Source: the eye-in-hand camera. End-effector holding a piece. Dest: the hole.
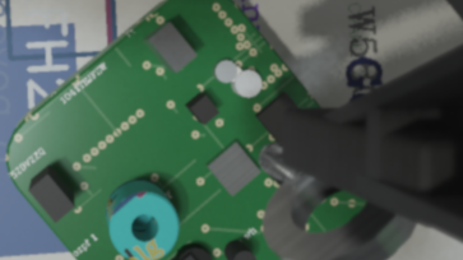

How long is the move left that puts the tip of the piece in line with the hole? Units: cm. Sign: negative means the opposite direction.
1.57

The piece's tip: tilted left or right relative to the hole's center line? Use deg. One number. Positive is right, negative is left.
0

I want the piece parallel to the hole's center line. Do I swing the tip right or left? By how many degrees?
0°

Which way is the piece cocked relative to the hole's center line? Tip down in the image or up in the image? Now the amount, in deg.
6° up

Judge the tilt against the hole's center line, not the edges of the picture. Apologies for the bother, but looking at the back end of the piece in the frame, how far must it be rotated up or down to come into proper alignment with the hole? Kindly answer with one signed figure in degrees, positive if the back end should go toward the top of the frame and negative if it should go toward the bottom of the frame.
+6°

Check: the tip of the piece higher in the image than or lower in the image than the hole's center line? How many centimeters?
1.90 cm higher

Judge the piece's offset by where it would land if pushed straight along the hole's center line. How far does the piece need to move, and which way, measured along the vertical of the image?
19.0 mm toward the bottom

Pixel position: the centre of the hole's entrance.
x=144, y=227

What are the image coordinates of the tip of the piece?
x=274, y=157

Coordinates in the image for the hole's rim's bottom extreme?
x=144, y=241

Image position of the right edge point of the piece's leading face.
x=290, y=157

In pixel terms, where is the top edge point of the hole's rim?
x=144, y=214

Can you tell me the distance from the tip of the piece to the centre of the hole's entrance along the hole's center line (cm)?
2.36

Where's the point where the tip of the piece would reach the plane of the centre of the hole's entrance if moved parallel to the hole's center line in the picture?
x=224, y=129

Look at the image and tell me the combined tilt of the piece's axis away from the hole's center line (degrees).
6
